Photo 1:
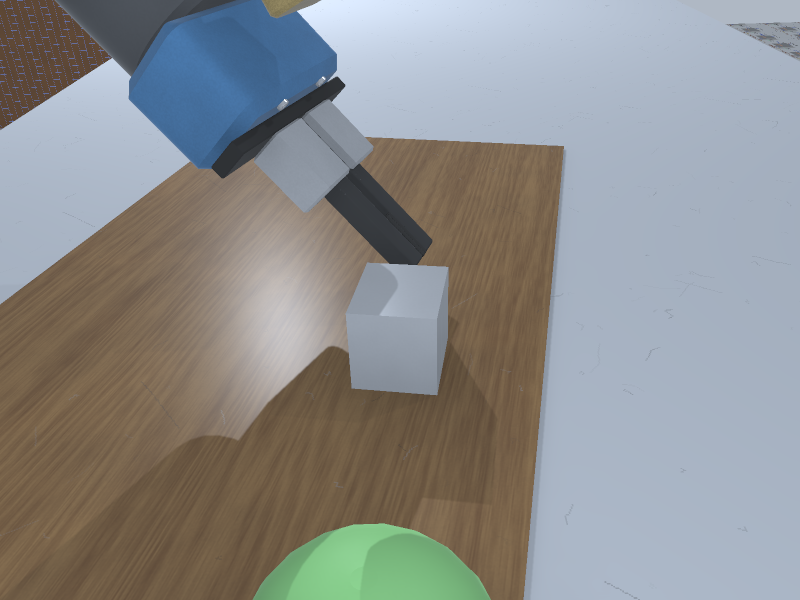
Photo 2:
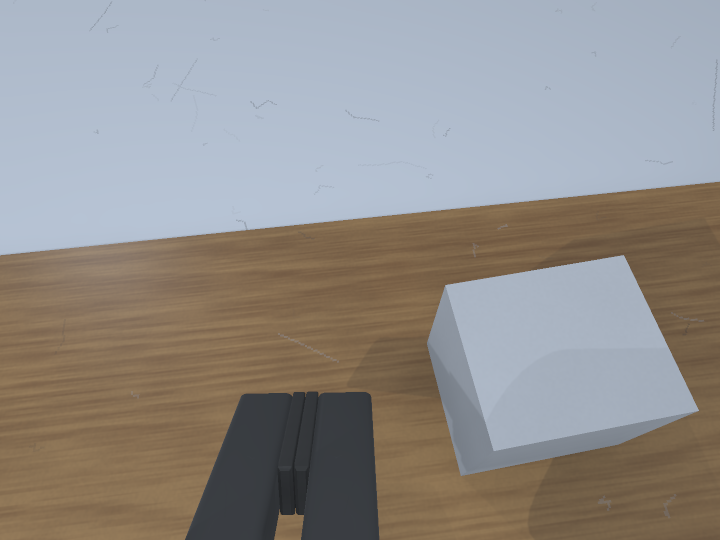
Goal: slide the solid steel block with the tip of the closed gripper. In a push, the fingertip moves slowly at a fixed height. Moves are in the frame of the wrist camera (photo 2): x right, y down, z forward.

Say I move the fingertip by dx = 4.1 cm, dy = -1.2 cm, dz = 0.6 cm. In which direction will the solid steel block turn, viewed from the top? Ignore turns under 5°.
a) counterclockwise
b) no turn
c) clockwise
c

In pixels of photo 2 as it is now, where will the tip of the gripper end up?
(509, 345)
